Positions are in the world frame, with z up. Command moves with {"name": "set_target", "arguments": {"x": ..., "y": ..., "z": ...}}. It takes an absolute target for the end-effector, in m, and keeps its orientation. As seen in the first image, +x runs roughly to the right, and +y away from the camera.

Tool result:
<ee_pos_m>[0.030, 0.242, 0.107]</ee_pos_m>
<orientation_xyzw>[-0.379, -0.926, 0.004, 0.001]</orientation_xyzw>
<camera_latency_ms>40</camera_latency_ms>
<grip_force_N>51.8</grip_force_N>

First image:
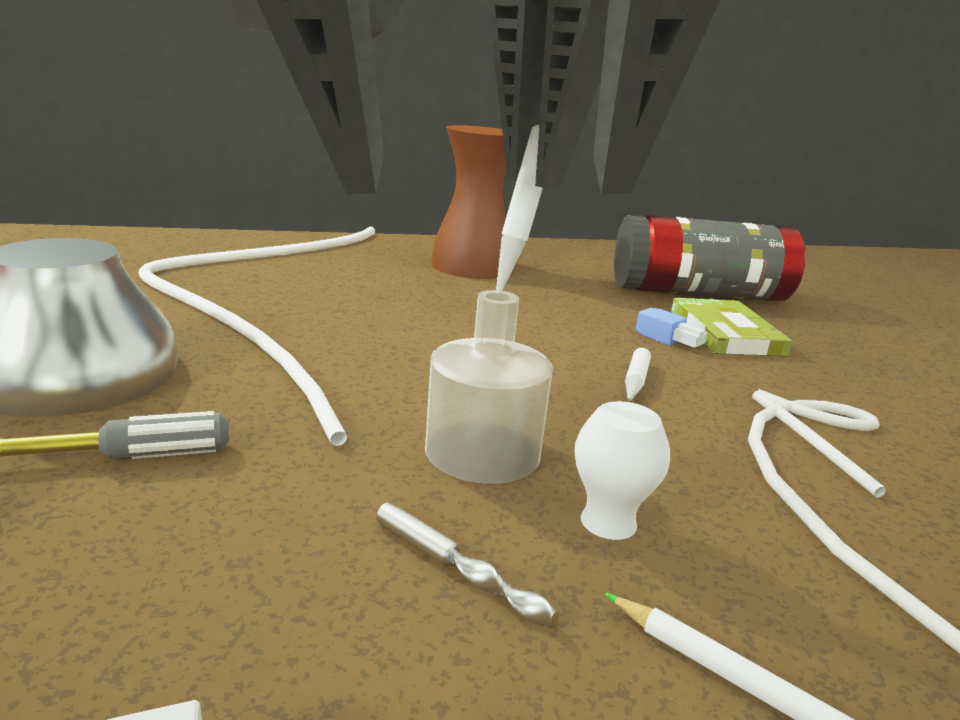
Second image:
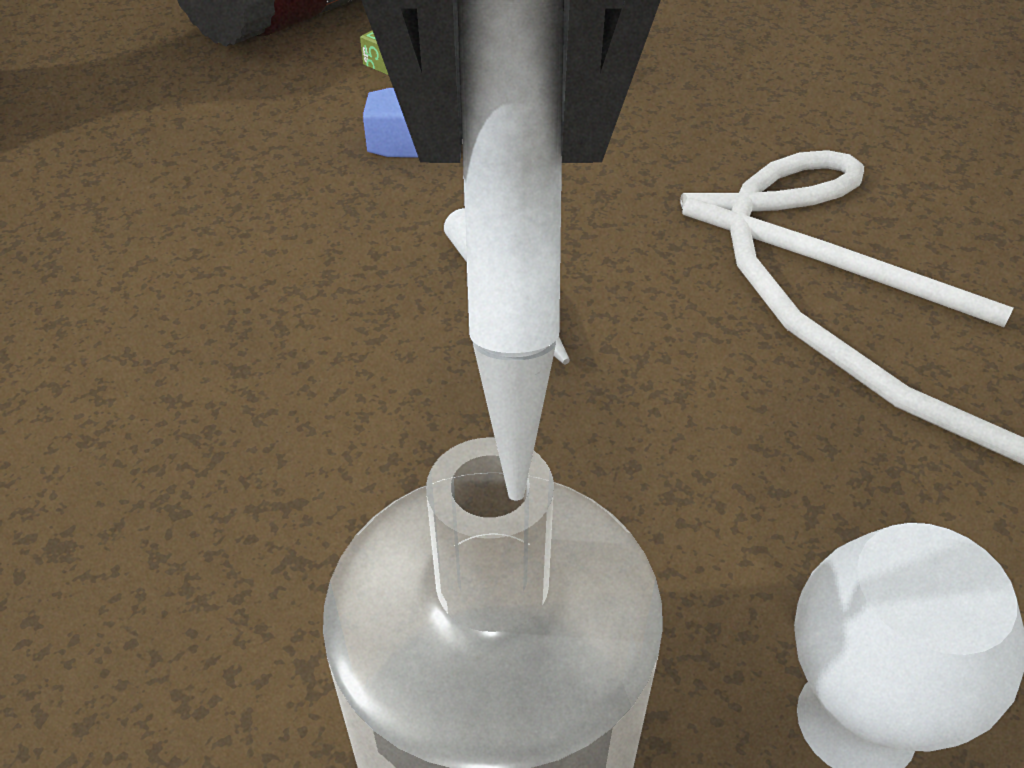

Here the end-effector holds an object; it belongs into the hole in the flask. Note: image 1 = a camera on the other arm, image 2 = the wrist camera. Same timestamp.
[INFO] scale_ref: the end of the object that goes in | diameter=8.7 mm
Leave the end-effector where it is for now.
{"name": "set_target", "arguments": {"x": 0.030, "y": 0.242, "z": 0.107}}
